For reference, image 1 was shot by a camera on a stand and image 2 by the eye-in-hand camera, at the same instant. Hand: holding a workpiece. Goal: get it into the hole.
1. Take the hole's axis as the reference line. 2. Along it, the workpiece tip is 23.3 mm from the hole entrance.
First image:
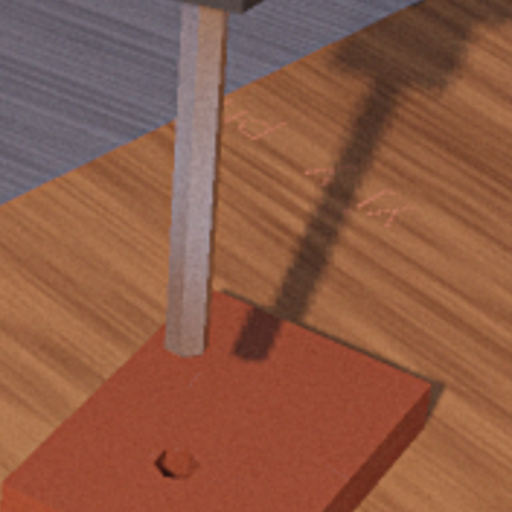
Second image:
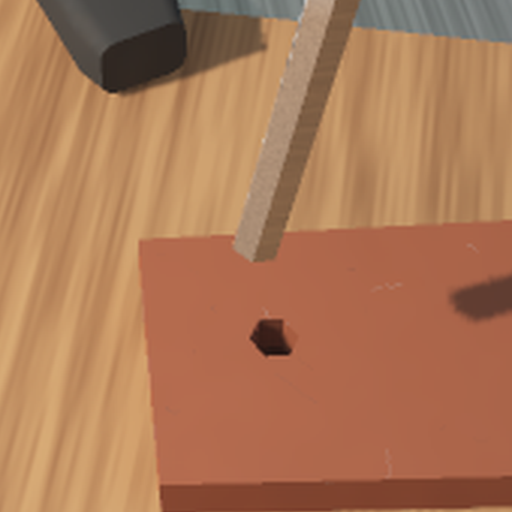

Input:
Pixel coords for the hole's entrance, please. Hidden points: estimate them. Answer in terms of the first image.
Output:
[176, 464]
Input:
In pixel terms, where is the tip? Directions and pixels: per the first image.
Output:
[186, 349]
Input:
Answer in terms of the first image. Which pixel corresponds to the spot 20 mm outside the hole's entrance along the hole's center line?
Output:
[185, 348]
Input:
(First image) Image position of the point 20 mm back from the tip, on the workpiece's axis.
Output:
[195, 201]
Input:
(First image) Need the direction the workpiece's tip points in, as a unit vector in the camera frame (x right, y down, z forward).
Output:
[-0.05, 0.89, 0.45]
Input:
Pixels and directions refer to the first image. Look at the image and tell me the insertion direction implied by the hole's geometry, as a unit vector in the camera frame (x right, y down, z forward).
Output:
[-0.06, 0.76, 0.65]
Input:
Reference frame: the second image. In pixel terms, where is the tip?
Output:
[254, 247]
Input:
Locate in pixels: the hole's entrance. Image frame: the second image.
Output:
[274, 337]
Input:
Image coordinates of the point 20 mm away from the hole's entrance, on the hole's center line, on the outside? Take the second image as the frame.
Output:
[280, 248]
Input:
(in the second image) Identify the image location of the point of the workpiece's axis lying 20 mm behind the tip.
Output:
[294, 122]
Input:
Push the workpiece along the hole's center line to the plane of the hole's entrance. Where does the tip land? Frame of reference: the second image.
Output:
[249, 352]
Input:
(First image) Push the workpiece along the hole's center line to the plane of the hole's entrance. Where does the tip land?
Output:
[176, 484]
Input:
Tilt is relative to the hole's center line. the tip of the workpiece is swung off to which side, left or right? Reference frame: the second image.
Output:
left
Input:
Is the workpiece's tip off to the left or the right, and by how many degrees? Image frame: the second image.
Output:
The left, 10°
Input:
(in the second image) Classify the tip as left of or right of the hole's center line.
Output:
Left
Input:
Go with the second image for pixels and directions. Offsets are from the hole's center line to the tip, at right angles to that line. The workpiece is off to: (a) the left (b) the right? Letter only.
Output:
a
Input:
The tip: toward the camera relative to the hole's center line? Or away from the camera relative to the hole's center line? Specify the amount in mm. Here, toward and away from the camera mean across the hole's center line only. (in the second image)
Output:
Toward, 3 mm
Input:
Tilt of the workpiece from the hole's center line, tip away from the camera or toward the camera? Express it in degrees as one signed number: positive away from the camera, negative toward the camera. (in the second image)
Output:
-10
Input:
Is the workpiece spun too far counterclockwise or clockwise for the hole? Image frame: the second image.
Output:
Counterclockwise
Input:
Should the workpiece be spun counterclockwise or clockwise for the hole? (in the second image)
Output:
Clockwise
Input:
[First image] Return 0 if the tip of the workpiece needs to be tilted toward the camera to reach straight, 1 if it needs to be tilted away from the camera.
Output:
1
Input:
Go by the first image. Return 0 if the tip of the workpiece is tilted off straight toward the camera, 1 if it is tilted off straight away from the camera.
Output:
0
